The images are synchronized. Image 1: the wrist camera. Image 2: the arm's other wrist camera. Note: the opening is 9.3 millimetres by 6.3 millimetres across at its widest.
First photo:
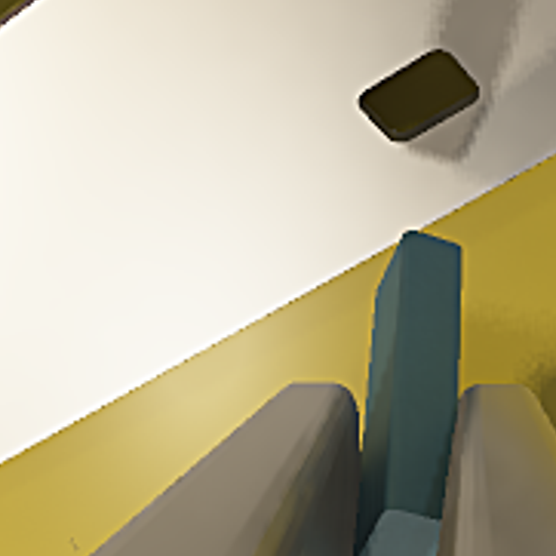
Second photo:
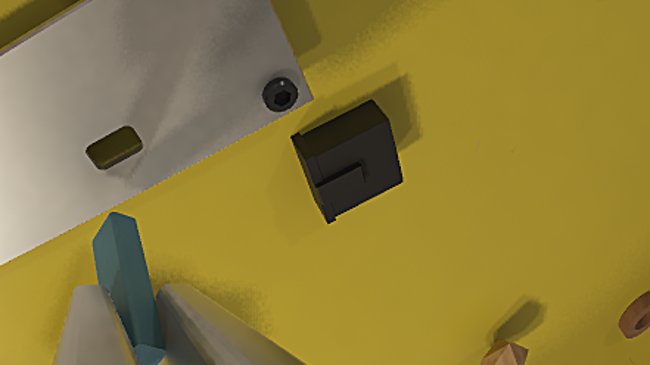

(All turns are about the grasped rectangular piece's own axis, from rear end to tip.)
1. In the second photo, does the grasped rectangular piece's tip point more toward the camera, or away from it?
Away
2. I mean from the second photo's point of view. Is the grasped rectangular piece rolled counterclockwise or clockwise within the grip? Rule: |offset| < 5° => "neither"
Clockwise
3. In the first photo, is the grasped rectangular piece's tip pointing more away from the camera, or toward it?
Away
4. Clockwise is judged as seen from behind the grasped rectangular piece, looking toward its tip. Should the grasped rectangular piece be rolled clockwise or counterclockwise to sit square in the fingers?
Counterclockwise
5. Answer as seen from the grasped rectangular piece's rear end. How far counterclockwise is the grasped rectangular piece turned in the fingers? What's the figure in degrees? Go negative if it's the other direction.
-22.9
